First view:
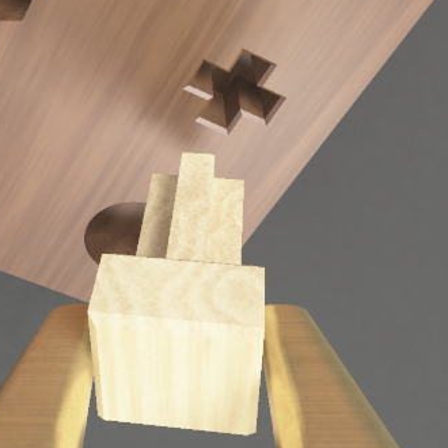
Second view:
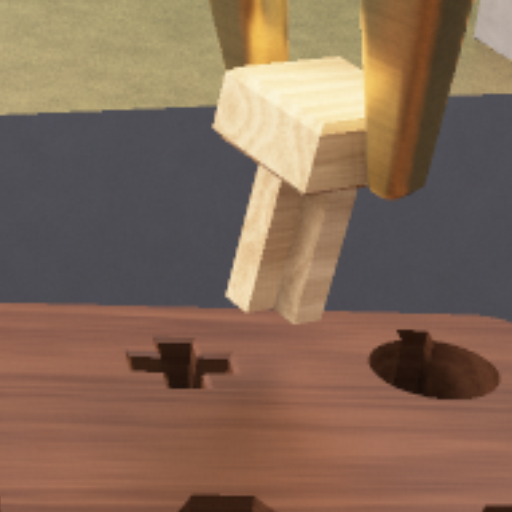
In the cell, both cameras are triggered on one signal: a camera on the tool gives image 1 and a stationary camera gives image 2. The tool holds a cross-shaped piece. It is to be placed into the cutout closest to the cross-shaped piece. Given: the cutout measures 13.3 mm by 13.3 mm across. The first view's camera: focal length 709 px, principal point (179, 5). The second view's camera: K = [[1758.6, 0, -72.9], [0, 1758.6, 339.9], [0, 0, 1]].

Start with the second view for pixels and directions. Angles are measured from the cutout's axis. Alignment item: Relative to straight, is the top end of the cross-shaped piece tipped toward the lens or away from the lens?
The top end is tipped 3° toward the lens.
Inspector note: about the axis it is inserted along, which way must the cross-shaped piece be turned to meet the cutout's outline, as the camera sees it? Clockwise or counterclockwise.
clockwise
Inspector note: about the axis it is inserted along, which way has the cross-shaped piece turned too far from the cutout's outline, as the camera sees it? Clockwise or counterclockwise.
counterclockwise
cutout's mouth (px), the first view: (235, 93)
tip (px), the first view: (197, 188)
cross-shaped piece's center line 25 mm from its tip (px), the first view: (178, 346)
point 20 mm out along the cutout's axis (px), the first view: (246, 183)
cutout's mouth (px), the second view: (182, 362)
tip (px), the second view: (275, 297)
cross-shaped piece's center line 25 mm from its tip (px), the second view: (323, 120)
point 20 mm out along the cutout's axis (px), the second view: (198, 222)
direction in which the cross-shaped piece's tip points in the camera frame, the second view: [-0.13, 0.85, 0.52]
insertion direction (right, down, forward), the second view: [-0.04, 0.89, 0.46]
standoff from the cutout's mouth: 10.1 mm
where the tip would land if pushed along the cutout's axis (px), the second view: (265, 366)
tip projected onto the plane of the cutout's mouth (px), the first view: (196, 144)
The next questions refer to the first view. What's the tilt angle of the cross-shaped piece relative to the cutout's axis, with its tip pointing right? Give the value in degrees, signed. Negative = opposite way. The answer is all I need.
6
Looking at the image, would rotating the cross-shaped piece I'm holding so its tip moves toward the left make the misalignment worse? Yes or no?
No
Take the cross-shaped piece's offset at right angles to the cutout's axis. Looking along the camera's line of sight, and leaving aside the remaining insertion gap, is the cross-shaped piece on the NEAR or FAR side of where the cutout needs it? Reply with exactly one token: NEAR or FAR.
FAR
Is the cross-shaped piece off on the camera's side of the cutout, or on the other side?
the other side
